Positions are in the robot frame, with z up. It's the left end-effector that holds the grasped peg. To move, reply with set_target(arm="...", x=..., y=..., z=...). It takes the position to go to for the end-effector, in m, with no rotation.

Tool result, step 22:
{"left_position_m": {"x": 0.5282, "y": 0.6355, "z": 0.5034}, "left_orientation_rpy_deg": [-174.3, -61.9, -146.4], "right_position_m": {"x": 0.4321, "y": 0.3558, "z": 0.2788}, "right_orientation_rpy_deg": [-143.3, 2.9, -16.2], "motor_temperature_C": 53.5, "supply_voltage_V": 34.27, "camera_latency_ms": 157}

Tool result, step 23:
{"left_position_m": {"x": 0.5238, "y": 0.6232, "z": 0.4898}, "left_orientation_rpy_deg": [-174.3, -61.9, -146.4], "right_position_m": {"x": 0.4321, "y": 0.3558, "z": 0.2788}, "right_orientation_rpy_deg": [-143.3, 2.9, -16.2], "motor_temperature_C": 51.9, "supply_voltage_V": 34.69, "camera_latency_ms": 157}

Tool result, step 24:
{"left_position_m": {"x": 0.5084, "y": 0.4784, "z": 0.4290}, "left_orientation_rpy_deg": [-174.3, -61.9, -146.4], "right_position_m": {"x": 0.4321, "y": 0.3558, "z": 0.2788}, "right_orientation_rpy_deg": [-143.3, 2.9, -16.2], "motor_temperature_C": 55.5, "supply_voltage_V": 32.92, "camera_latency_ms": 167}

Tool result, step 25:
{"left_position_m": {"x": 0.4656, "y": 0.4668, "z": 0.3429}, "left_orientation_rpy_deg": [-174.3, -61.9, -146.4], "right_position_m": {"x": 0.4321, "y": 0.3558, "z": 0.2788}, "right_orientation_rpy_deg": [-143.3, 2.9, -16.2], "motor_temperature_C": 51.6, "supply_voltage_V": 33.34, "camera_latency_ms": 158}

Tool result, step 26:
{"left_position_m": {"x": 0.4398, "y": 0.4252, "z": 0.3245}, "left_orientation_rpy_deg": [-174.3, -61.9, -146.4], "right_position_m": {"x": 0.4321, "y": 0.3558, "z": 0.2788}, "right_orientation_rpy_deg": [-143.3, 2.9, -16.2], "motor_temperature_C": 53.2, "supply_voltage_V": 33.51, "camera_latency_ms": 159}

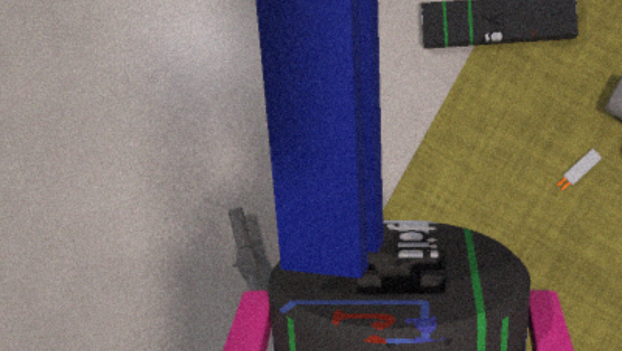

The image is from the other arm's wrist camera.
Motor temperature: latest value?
53.2 C
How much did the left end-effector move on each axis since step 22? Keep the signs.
{"x": -0.0884, "y": -0.2103, "z": -0.1789}
